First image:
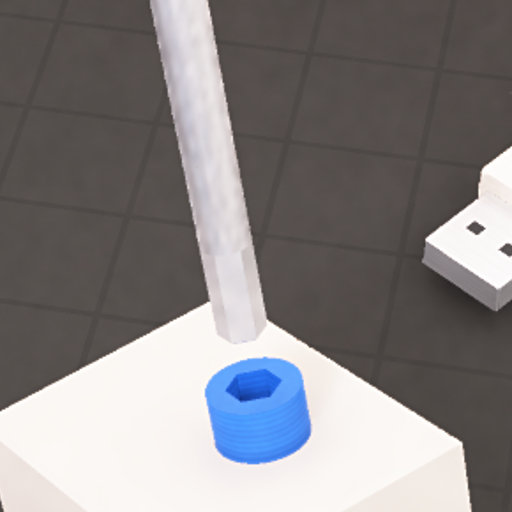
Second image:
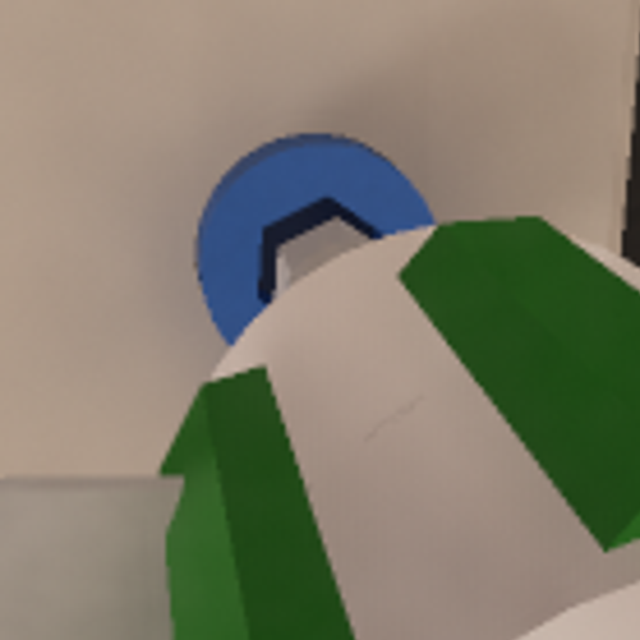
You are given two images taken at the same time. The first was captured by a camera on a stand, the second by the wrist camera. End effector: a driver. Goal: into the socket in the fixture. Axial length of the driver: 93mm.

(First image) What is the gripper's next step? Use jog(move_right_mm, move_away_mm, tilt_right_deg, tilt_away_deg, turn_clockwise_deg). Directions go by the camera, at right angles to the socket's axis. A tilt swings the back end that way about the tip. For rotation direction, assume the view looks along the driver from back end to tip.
jog(0.1, -0.1, 0, 0, 0)
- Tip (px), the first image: (242, 332)
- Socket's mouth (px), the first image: (253, 385)
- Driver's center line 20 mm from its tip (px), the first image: (206, 146)
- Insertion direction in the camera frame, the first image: [0.21, 0.78, 0.59]
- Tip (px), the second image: (331, 281)
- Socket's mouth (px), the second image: (321, 266)
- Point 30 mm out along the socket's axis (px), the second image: (380, 370)
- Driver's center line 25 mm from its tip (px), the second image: (383, 371)
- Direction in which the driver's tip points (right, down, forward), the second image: [0.00, -0.24, 0.97]
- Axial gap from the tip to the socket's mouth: 6 mm
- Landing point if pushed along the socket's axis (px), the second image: (321, 264)
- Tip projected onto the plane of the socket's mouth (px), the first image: (252, 384)
